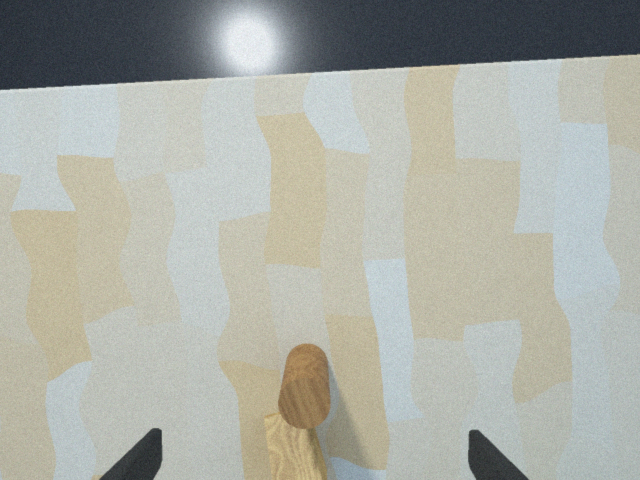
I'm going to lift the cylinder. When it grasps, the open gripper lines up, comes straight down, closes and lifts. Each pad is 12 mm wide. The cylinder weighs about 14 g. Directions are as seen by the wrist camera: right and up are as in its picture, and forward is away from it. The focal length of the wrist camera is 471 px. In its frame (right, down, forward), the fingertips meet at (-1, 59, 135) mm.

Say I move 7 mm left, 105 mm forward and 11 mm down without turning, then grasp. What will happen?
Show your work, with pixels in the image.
Open fingertips: (217, 377) and (390, 378)
Their height above the table: 25 mm
Way in: clear.
The fingers overlap it by 28 mm from their tips.
Width at the pads: 23 mm
Once gripped, the pads press on it head-on.
Weight: about 14 g
Center of mass: (305, 381), 1 mm horizontally from the middle of where it's gripped
The pads can hold that.
Answer: It's held firmly, and lifts cleanly.
